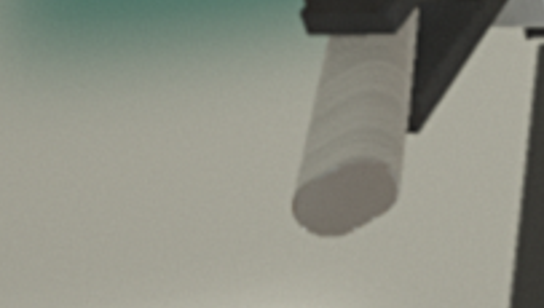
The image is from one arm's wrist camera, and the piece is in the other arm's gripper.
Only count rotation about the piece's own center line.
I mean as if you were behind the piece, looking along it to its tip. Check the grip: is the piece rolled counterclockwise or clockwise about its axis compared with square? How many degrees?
19.8° clockwise
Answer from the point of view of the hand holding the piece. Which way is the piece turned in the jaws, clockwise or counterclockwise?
clockwise
